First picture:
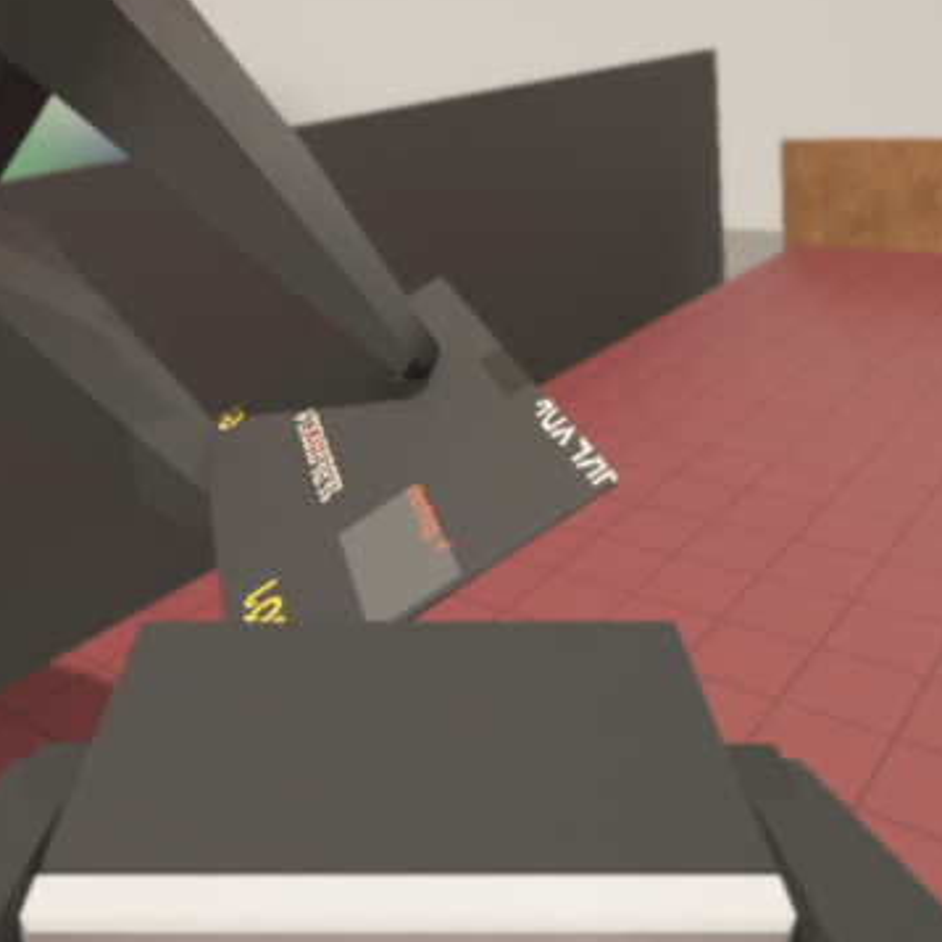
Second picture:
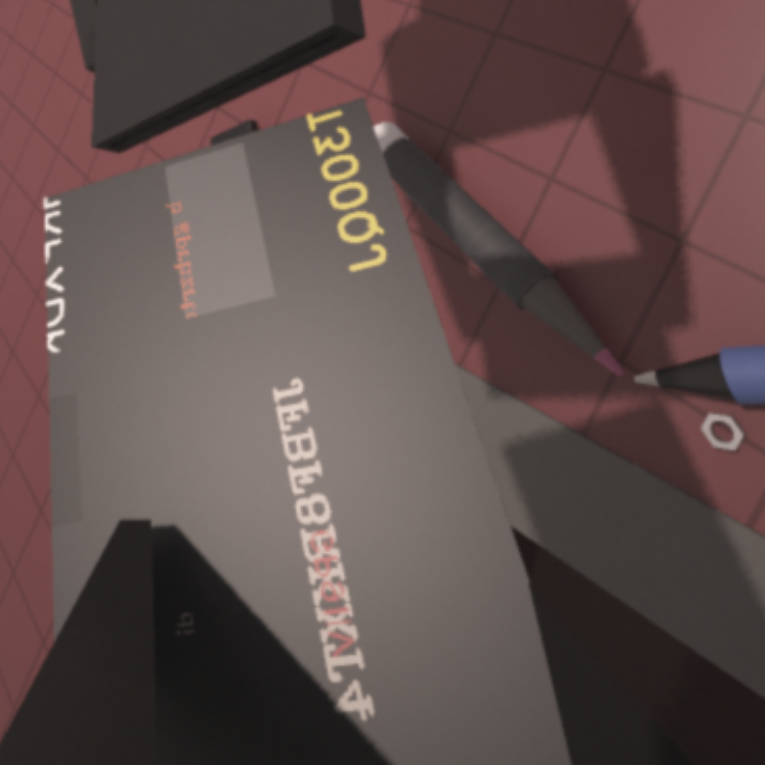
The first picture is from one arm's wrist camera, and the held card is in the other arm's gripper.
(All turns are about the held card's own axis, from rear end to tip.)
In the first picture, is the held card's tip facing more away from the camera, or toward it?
Toward

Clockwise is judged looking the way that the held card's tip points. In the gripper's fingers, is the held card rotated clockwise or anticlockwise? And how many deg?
Anticlockwise, 24.8 degrees
